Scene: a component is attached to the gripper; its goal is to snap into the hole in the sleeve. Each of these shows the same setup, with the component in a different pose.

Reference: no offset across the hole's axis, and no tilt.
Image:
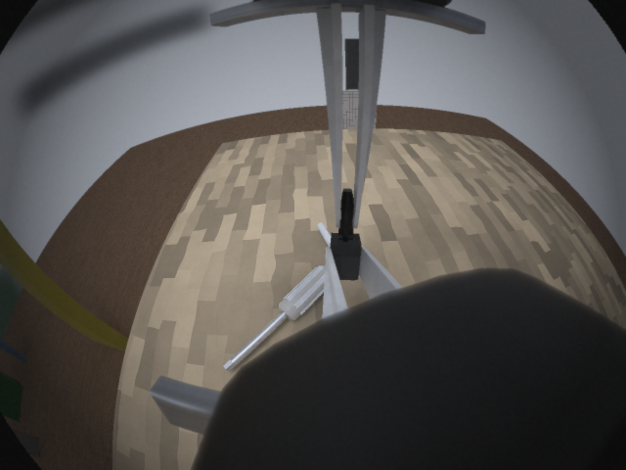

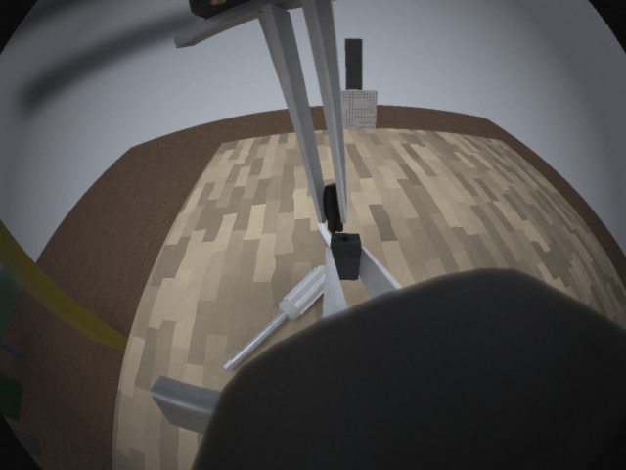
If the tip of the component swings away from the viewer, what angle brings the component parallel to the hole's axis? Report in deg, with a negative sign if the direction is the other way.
0
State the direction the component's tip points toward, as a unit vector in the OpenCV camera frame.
[0.09, 0.93, 0.35]
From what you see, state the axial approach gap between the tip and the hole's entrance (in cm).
0.56 cm
